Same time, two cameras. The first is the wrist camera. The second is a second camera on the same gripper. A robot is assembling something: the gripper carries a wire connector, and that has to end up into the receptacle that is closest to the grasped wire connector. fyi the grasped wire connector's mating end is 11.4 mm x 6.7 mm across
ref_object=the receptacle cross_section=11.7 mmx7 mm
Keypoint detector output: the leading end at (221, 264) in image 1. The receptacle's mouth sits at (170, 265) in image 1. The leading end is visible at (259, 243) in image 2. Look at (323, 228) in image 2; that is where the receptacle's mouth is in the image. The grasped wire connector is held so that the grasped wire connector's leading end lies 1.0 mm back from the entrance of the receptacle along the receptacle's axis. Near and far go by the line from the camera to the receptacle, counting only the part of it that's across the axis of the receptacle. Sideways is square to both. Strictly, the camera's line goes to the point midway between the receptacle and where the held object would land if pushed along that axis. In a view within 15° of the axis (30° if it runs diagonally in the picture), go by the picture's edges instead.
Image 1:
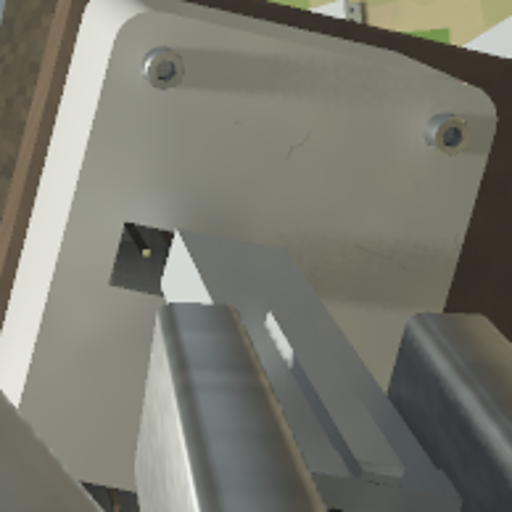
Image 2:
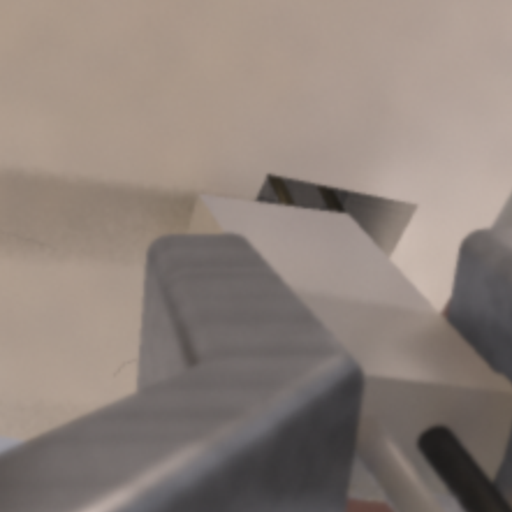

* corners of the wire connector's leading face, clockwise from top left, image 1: (175, 226), (284, 246), (266, 302), (159, 282)
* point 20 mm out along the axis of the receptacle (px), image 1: (271, 423)
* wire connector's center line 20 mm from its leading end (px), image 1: (324, 455)
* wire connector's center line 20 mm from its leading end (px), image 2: (364, 388)
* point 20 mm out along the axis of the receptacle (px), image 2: (415, 404)
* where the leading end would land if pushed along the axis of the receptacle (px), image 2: (255, 235)
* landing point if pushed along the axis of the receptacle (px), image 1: (216, 258)
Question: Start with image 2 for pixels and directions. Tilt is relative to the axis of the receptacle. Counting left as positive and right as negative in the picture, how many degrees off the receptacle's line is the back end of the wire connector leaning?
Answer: -6.6°
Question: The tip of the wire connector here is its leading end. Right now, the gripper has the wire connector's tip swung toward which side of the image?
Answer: Left
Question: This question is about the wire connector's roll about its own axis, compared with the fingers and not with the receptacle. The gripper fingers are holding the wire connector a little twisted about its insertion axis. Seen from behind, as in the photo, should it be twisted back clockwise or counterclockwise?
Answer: Counterclockwise
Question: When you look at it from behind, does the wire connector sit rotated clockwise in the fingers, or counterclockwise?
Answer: clockwise
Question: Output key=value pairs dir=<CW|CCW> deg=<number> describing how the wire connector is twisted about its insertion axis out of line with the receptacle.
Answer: dir=CCW deg=3.3
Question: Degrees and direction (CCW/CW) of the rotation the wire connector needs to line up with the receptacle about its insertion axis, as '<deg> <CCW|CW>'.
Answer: 3.3 CW
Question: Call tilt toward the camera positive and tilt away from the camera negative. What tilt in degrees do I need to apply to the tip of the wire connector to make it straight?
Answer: +4.7°
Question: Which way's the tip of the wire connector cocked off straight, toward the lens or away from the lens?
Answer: Away
